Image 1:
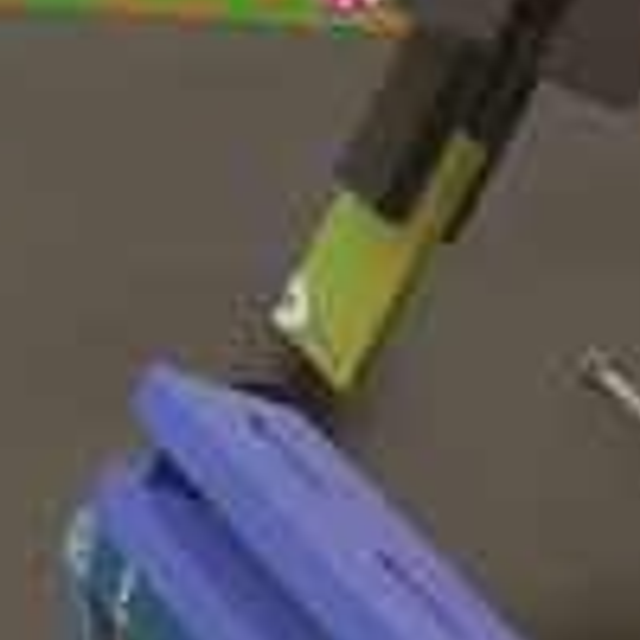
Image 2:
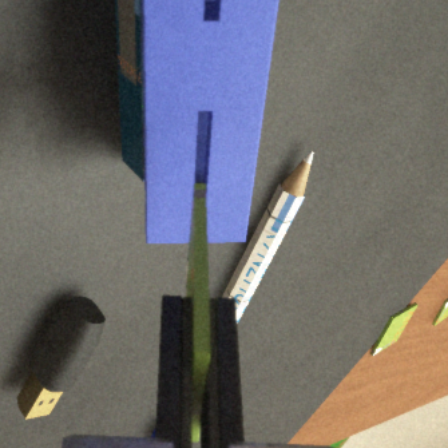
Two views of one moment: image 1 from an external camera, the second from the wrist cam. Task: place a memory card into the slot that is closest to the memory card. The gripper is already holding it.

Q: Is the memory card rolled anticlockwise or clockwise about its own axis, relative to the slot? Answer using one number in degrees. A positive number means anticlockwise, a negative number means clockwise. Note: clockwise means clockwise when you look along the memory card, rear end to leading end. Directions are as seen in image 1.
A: -1
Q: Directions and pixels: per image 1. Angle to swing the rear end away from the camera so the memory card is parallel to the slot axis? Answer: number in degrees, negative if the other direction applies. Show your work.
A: If it were straight, the memory card would be seen about 78° from end-on
It's seen about 79° from end-on
Its rear end leans 79 - 78 = 1° further from the camera, so its leading end points nearer to the camera
Answer: -1
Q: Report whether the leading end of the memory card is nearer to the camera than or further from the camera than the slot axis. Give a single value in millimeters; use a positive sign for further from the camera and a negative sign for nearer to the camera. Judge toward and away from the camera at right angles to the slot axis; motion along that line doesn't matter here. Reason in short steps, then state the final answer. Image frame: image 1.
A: Image 1: leading end at [314, 358], slot at [289, 455]
Image 2: leading end at [195, 232], slot at [202, 164]
Let g be the gap along the axis, d the offset away from image 1's camera, and s the offset to the right in image 1
s ≈ -1.9 mm
In image 1 it looks 11.3 mm out along the axis: 0.98 g + 0.22 d = 11.3
In image 2 it looks -2.5 mm across the axis (right is positive): -0.57 d - 0.82 s = -2.5
Solving: g = 9.9 mm, d = 7.1 mm
Answer: 7.1
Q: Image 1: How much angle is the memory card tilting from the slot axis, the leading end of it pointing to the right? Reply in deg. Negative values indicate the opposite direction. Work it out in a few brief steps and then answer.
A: Leading end at [314, 358]
10 mm back along its center line: [355, 281]
If it were straight, that would be at [350, 279]
The difference has a component of 5.6 px to the right
At about 8.83 px/mm, that's 5.6 / 8.83 = 0.6 mm
Its rear end leans asin(0.6 / 10) = 3° that way, so its leading end points to the left
Answer: -3
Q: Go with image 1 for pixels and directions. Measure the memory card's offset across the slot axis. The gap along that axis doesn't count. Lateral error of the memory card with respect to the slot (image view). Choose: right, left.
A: Left
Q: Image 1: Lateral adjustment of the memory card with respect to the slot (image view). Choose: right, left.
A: Right
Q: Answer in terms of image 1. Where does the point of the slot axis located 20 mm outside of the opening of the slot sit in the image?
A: [360, 297]
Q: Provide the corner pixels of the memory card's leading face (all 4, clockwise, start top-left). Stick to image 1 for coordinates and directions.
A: [274, 318], [289, 324], [357, 400], [341, 393]
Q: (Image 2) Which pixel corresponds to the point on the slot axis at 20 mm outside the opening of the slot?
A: [211, 249]
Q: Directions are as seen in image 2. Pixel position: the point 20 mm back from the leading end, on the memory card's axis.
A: [196, 328]
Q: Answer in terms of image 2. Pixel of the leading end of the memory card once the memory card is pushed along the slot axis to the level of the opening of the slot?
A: [192, 192]
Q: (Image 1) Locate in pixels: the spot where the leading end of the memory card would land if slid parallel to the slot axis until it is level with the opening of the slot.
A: [279, 436]
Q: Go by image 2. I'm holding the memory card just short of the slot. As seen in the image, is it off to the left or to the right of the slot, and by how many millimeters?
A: To the left, 2.4 mm
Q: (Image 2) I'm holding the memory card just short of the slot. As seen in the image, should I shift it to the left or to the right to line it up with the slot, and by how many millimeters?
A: To the right, 2.4 mm
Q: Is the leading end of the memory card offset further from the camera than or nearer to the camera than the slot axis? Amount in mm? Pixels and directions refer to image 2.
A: 7.0 mm further
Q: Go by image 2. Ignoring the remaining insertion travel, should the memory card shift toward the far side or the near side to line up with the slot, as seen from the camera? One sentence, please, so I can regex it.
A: It should shift toward the near side.
